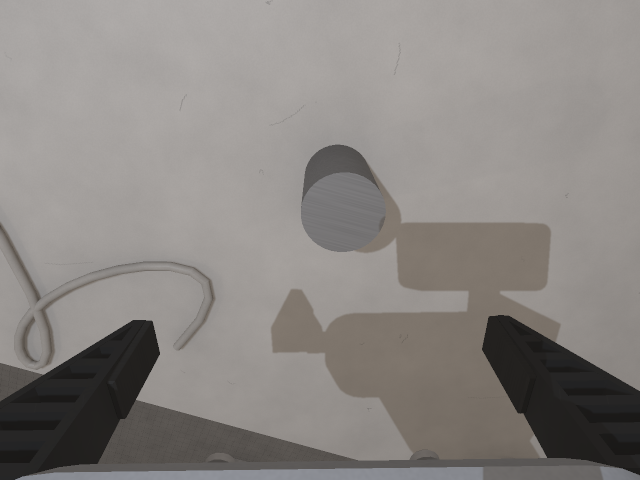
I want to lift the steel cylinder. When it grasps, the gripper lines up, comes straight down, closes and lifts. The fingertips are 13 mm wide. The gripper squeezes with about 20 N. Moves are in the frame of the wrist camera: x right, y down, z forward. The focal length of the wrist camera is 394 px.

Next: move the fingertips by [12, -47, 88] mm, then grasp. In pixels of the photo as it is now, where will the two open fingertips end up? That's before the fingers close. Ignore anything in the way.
[246, 209] and [438, 207]

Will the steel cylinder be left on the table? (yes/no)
no

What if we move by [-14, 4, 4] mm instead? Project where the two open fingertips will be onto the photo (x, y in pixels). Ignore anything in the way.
[120, 345] and [437, 341]

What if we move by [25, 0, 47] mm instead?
[258, 310] and [496, 307]

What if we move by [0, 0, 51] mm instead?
[204, 309] and [437, 305]

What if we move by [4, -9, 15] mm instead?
[186, 300] and [478, 296]
